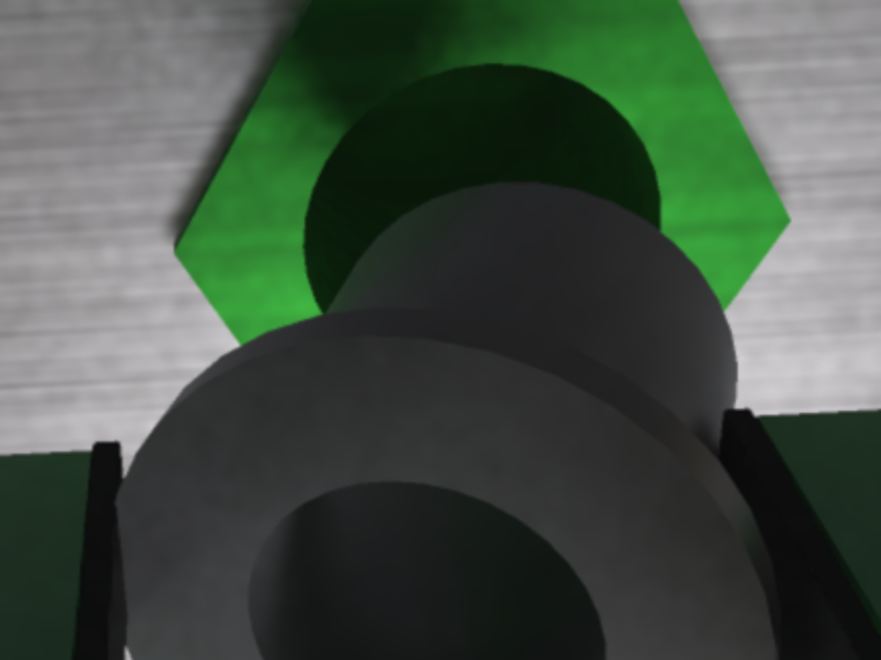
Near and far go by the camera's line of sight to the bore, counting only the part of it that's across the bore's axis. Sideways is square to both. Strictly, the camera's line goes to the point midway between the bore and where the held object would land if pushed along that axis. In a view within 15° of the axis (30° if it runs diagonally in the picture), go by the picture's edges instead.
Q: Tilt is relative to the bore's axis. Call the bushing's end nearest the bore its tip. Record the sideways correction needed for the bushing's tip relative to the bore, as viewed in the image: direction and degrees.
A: Left, 20°
